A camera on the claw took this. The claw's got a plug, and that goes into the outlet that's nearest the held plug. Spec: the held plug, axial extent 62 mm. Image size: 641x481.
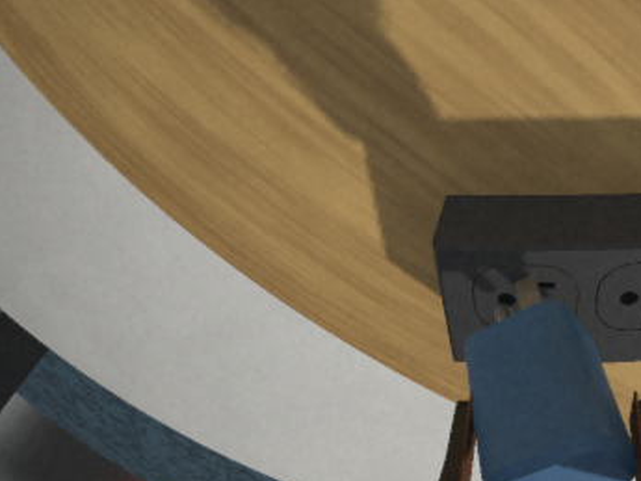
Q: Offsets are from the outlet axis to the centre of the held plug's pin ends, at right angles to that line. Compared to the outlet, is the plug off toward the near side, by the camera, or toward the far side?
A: Toward the near side, 3.1 mm.
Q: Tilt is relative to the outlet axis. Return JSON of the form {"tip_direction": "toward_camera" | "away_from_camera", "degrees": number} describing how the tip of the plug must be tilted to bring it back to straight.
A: {"tip_direction": "toward_camera", "degrees": 1.8}
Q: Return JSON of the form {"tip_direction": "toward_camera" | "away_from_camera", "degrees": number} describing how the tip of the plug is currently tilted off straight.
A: {"tip_direction": "away_from_camera", "degrees": 1.8}
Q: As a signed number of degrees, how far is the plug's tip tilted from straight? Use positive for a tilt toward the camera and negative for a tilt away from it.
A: -1.8°
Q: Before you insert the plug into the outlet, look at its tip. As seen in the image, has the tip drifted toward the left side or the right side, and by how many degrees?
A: The left side, 11.9 degrees
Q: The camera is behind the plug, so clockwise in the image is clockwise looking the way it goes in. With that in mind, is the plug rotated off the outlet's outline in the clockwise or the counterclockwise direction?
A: It's rotated off in the counterclockwise direction.
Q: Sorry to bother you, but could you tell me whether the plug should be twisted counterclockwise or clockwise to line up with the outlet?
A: Clockwise
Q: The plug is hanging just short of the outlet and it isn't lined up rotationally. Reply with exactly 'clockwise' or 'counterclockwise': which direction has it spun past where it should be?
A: counterclockwise
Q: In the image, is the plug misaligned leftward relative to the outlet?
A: Yes
